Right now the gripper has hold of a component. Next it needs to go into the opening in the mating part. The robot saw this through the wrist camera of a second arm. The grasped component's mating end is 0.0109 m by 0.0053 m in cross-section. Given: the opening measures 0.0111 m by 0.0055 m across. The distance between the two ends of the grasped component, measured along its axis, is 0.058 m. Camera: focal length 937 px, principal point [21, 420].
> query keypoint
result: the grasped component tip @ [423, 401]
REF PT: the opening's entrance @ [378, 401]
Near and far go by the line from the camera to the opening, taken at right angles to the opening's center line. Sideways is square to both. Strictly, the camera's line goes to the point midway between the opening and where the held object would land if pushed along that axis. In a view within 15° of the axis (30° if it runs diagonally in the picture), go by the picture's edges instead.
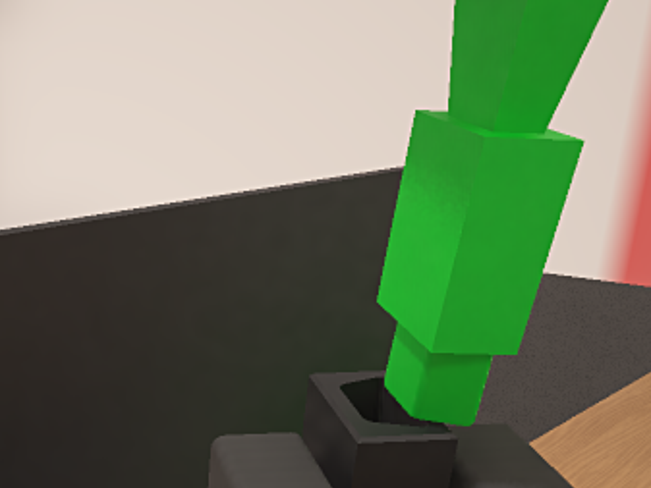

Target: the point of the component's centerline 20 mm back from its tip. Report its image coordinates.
[476, 192]
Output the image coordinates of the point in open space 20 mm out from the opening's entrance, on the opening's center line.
[410, 196]
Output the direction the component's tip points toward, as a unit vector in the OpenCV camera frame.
[-0.04, 0.89, 0.45]
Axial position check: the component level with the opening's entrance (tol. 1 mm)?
yes
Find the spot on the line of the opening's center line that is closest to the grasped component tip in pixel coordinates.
[379, 397]
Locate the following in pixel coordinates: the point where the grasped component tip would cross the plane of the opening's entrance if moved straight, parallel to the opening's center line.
[422, 404]
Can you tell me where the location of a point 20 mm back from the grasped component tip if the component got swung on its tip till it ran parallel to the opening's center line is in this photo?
[460, 193]
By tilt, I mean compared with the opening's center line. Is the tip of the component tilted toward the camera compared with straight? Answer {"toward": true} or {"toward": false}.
{"toward": true}
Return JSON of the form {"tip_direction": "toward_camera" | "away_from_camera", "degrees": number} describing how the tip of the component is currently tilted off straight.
{"tip_direction": "toward_camera", "degrees": 2}
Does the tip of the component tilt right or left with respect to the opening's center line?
left
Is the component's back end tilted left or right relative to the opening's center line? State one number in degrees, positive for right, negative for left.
4
